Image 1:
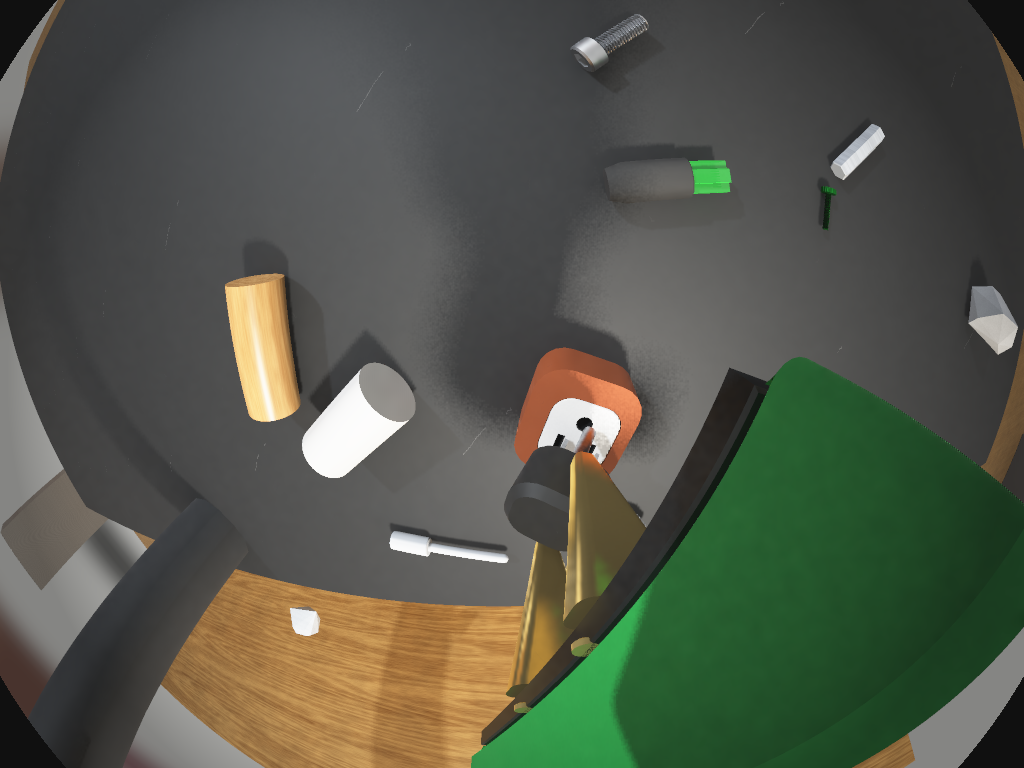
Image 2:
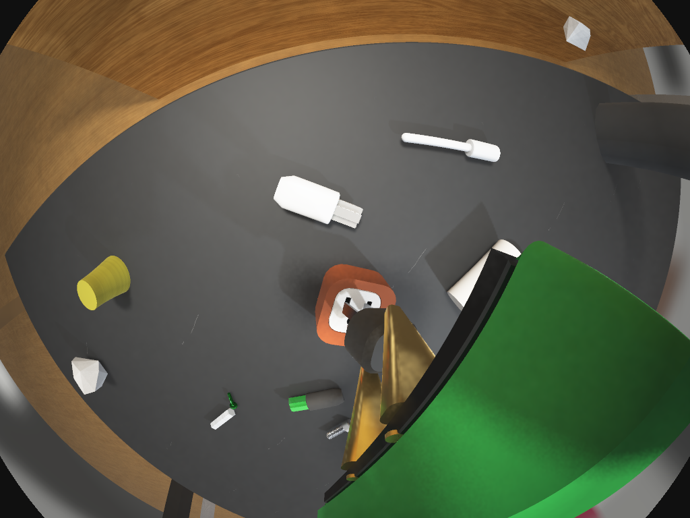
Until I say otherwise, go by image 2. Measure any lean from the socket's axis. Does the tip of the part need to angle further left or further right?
Further right
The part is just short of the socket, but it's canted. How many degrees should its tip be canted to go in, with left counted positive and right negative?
-18°
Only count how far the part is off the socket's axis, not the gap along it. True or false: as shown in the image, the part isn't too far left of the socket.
False
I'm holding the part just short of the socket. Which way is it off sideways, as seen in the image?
Left.
